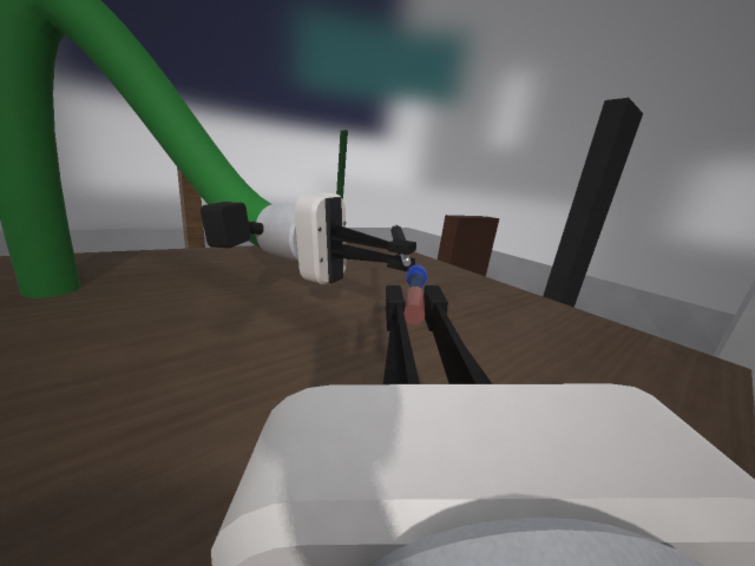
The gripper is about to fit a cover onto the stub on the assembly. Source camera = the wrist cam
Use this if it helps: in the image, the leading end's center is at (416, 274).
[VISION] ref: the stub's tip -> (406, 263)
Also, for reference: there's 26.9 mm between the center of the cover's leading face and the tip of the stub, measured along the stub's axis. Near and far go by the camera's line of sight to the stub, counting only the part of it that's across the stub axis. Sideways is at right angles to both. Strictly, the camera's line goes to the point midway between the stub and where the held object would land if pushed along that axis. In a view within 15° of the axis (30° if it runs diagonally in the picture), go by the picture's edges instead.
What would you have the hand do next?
Swing the cover's rear end 6 deg to the right and 9 deg further from the camera, pivoting on its leading end. Shift the cover 4.7 mm to the left and 2.1 mm nearer to the camera. Then push it straight on.
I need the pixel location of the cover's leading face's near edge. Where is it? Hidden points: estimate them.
(413, 265)
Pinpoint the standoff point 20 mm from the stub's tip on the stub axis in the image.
(409, 271)
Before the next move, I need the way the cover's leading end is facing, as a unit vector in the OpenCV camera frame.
[0.15, -0.26, 0.95]
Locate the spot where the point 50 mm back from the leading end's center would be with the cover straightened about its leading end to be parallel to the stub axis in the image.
(427, 302)
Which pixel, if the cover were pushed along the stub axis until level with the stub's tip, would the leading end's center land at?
(412, 263)
